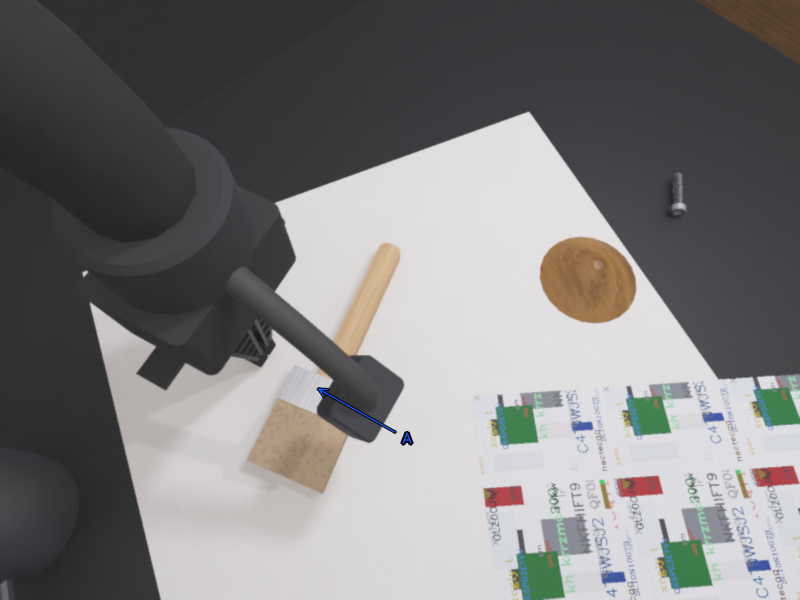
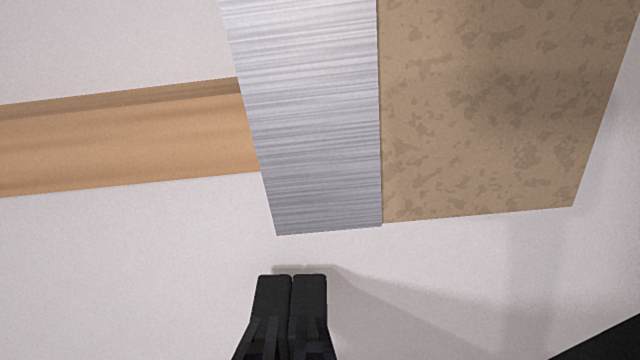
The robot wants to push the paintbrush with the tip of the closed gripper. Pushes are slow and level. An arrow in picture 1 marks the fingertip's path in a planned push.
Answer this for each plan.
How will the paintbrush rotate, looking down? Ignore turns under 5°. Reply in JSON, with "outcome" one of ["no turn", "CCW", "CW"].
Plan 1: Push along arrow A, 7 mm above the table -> {"outcome": "CW"}
